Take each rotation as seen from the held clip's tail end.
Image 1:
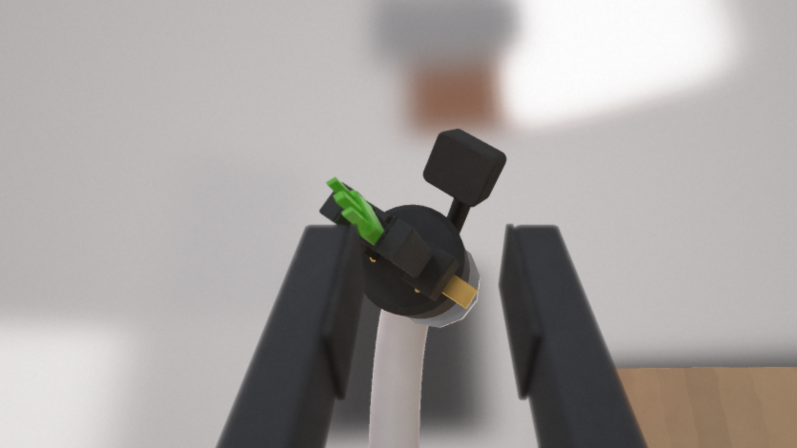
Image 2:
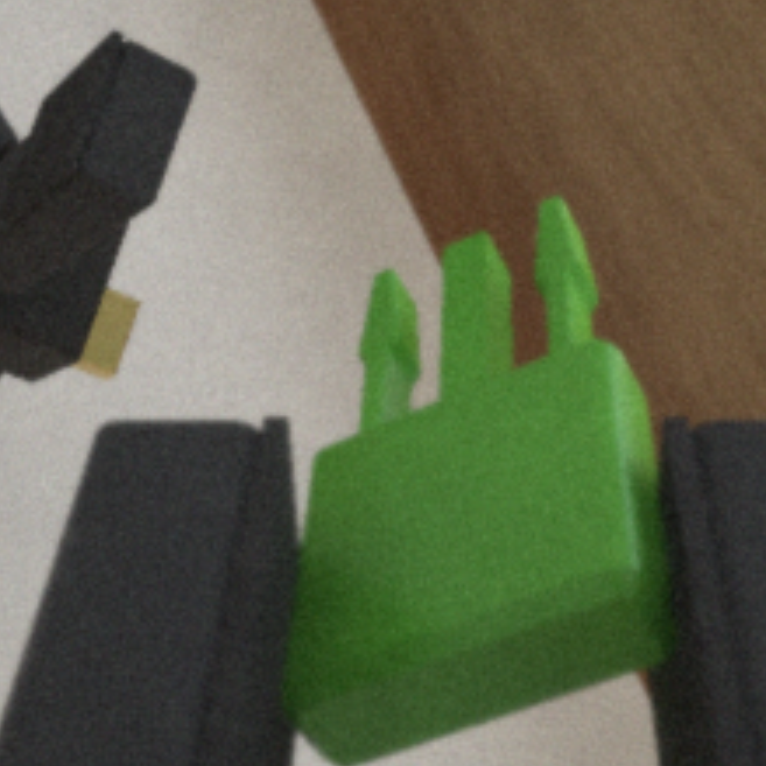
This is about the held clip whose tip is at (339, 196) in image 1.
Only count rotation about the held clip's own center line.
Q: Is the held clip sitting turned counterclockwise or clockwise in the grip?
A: counterclockwise
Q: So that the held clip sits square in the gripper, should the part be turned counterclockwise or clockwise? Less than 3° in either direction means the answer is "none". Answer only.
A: clockwise
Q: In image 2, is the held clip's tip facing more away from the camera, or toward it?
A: away
